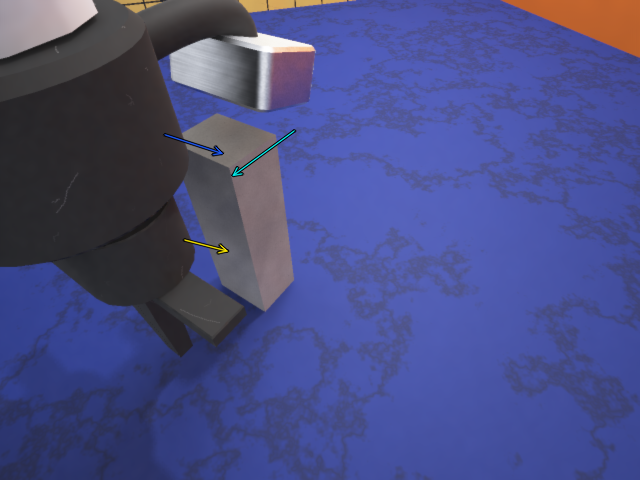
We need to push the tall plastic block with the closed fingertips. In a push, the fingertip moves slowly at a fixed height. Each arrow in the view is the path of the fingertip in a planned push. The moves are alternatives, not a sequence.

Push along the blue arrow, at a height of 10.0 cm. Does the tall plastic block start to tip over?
Yes

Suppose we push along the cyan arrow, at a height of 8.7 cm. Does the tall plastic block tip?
Yes
